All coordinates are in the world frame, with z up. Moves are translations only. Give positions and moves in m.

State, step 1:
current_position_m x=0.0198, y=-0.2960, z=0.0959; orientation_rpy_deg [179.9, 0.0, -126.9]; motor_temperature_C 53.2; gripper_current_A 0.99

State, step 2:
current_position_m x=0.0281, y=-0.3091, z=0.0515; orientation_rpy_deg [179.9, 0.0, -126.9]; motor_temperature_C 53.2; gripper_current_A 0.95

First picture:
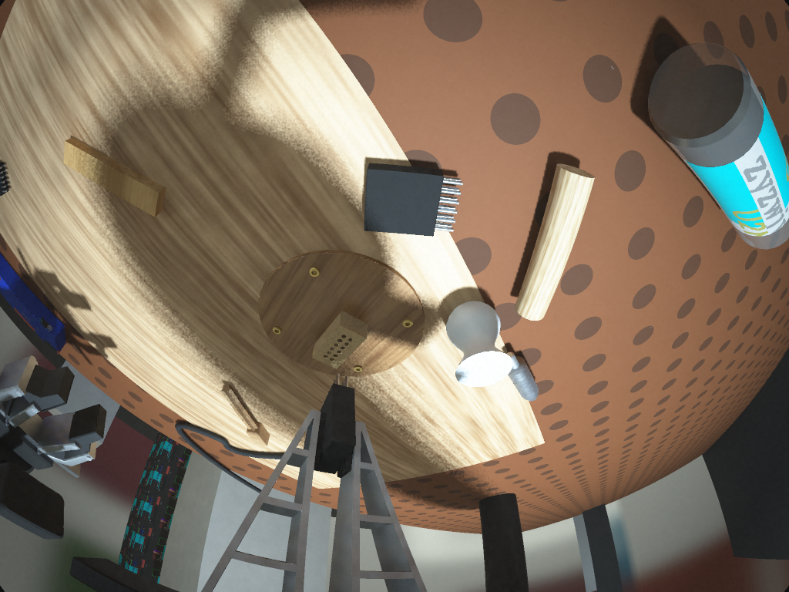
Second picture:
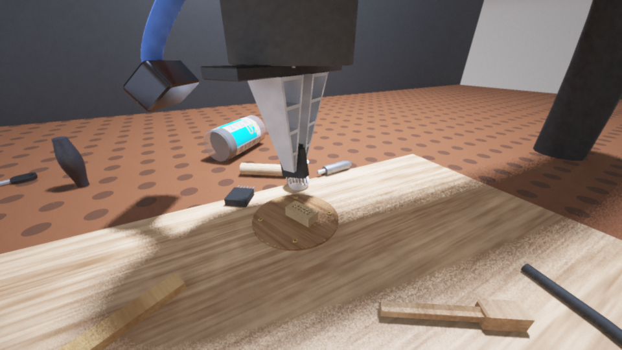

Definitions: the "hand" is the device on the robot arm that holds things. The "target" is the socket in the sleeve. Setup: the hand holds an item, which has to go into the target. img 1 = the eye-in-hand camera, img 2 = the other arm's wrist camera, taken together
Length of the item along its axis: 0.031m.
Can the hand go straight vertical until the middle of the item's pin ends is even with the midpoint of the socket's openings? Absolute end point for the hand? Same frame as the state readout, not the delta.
x=0.0281, y=-0.3091, z=0.0265

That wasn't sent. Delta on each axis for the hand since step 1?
x=0.0083, y=-0.0131, z=-0.0444
